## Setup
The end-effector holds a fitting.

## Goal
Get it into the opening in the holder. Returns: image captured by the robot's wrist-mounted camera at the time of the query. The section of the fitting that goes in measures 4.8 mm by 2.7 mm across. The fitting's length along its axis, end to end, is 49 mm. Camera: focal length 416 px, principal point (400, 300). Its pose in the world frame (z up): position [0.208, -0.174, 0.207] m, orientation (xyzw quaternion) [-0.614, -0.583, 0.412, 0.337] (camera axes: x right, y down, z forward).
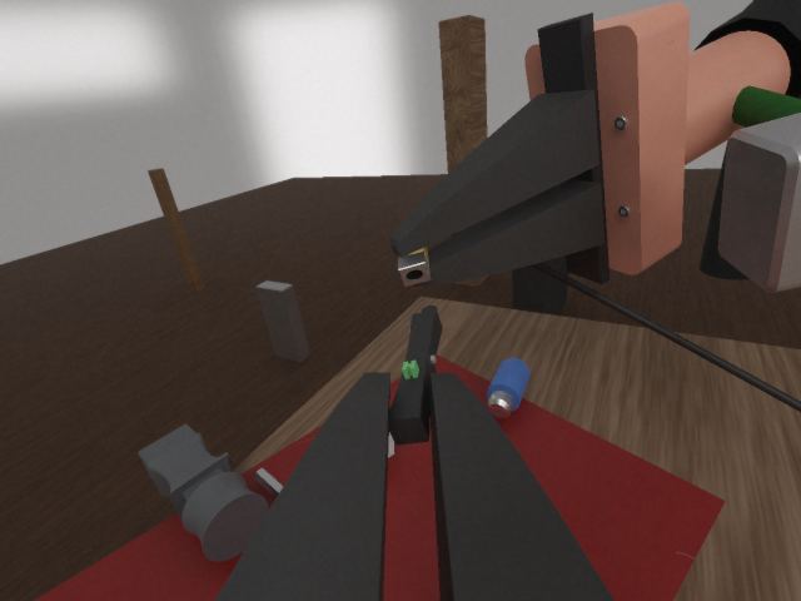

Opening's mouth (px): (414, 275)
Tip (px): (429, 309)
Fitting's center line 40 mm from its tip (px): (413, 400)
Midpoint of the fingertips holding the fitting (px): (409, 380)
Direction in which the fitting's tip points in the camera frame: [0.15, -0.49, 0.86]
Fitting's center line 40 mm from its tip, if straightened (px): (438, 406)
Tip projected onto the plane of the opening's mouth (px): (427, 285)
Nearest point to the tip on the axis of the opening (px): (415, 298)
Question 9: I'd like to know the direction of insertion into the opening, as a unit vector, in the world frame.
[-0.99, 0.00, 0.10]
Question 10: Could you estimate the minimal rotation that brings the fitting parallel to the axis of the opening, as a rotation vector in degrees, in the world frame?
[1, 3, 8]
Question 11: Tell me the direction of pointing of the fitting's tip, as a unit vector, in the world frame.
[-0.99, 0.14, 0.05]
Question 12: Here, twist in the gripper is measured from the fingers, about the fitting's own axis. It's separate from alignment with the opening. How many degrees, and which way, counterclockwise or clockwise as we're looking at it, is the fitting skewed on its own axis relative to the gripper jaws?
19 degrees counterclockwise
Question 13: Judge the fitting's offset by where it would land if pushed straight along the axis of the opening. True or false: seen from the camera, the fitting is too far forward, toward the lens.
False
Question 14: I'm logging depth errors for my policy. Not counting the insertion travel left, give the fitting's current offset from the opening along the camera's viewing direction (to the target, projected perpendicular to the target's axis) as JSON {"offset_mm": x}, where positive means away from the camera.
{"offset_mm": 4}
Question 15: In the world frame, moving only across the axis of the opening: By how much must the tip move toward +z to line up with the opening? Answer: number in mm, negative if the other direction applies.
+4
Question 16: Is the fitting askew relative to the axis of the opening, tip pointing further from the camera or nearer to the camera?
Further
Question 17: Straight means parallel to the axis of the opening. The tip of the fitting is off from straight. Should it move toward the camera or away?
toward
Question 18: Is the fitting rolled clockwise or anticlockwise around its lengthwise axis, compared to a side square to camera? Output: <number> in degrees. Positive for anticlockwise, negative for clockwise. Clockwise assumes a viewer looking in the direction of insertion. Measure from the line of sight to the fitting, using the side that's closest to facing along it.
+25
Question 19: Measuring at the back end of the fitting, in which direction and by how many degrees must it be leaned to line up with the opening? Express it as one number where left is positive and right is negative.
-8°
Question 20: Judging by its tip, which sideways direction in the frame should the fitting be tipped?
Left
